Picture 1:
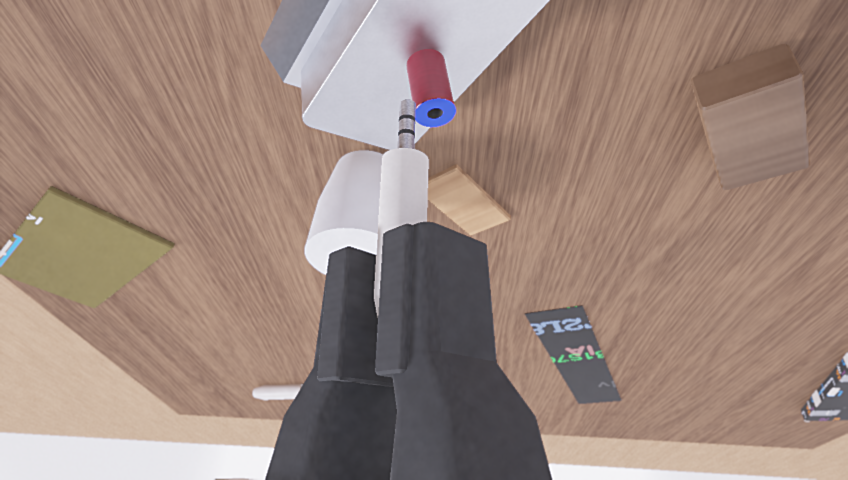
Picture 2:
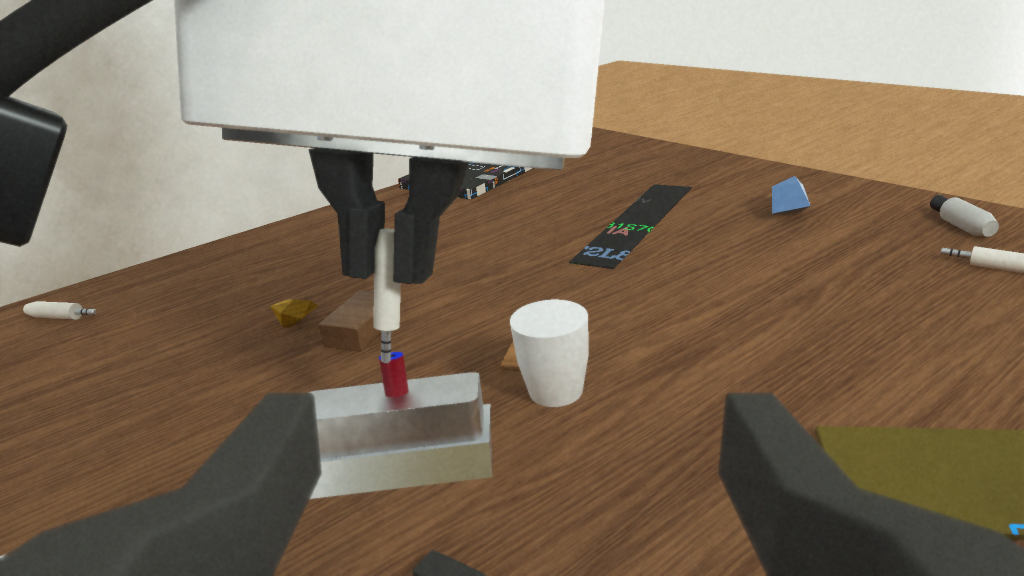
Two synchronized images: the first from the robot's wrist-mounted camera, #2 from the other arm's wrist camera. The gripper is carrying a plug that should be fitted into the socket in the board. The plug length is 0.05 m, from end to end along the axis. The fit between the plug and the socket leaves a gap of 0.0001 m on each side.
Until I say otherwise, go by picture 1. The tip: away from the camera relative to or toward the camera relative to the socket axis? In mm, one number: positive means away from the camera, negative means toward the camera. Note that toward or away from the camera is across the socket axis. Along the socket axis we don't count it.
-6
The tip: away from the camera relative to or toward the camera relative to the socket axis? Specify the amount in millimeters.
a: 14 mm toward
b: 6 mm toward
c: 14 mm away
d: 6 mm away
b
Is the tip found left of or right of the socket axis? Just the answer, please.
left
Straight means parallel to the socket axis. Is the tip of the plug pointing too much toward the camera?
Yes
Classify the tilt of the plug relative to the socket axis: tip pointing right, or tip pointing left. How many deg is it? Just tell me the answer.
right, 10°
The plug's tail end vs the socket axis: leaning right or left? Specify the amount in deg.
left, 10°
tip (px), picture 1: (407, 102)
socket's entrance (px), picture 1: (435, 113)
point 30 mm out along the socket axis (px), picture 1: (457, 230)
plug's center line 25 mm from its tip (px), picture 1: (403, 208)
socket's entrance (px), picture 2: (391, 356)
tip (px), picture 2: (385, 361)
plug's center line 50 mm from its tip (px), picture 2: (388, 230)
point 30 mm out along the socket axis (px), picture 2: (378, 280)
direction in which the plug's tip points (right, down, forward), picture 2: [-0.07, 0.96, 0.28]
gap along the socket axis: 0 mm
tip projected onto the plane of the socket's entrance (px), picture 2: (385, 362)
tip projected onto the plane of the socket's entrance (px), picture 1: (407, 100)
